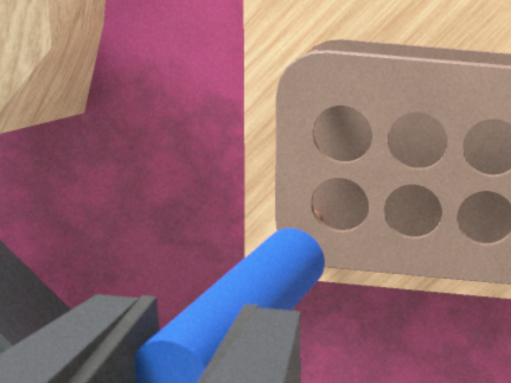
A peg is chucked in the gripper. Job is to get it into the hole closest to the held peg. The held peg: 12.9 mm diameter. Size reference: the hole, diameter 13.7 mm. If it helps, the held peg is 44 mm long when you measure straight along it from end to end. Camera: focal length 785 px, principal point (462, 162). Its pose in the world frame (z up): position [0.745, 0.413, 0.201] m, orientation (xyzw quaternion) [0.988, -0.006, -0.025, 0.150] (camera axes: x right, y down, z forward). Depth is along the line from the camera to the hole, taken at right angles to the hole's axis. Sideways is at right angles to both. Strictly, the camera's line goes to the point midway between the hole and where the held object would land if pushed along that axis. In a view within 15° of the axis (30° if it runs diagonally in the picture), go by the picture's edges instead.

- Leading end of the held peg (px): (294, 258)
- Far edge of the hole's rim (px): (326, 228)
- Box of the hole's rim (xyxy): [311, 177, 368, 232]
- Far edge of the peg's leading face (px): (280, 282)
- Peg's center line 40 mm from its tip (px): (184, 366)
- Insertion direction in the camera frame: [0.05, -0.30, 0.95]
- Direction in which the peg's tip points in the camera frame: [0.21, -0.29, 0.93]
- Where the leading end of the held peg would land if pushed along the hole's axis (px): (326, 205)

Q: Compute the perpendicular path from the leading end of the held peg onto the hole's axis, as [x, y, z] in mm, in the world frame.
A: [3.1, 0.0, 0.0]

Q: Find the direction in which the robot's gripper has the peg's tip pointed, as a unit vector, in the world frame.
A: [0.16, 0.00, -0.99]

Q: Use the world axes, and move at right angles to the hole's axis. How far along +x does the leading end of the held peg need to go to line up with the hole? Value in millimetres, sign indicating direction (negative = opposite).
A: 3

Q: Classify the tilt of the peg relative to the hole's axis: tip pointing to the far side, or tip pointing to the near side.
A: Near side

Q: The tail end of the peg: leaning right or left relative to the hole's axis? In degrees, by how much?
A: Left, 8 degrees

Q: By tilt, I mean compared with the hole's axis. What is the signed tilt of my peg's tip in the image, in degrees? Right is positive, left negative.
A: 8°

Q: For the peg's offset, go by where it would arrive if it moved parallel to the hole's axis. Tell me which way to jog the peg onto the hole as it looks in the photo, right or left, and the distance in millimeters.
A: Right, 3 millimeters

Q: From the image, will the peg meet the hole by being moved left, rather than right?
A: No

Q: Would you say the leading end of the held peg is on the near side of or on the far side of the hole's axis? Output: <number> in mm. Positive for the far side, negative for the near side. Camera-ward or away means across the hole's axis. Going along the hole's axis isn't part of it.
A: 2

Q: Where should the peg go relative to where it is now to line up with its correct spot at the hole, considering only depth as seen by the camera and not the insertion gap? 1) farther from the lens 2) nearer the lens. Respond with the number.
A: 2
